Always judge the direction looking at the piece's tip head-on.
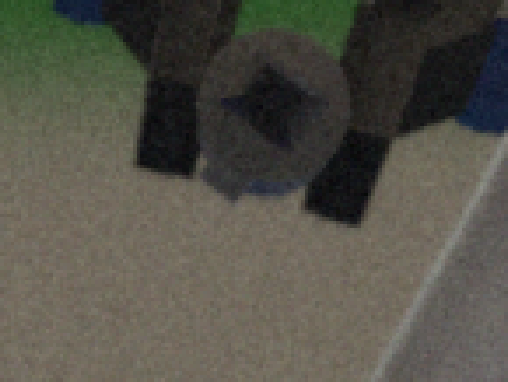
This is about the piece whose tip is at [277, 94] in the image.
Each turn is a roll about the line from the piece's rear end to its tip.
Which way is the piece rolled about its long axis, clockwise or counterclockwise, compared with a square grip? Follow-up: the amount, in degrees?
clockwise, 20.8°
